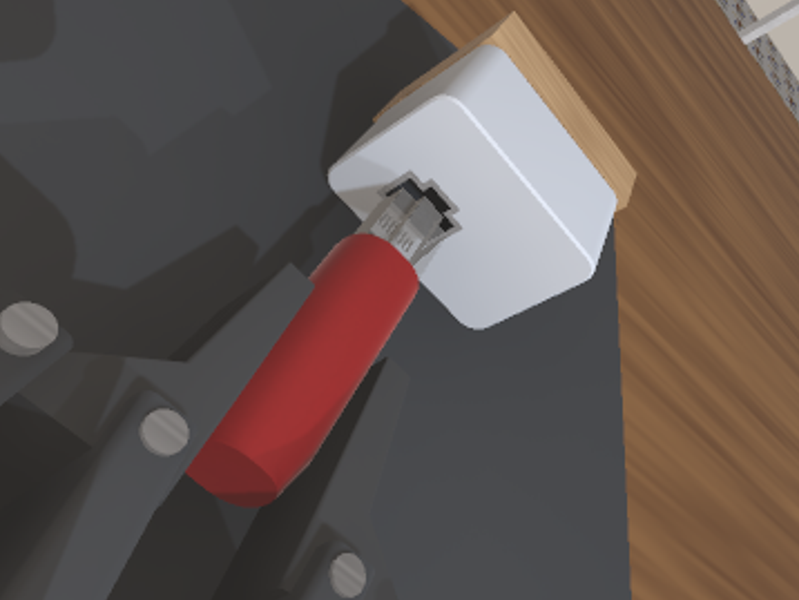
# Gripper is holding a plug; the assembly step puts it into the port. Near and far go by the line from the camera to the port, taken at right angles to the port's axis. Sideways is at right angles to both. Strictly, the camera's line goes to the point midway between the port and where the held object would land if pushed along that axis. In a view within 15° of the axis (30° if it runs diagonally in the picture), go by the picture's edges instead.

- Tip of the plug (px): (413, 218)
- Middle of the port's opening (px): (419, 210)
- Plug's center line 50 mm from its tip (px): (254, 437)
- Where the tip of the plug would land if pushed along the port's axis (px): (419, 210)
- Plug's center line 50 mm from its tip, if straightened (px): (254, 437)
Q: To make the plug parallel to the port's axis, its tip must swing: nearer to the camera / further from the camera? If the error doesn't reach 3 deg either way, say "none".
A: none
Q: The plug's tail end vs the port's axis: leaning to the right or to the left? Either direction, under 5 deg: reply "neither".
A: neither
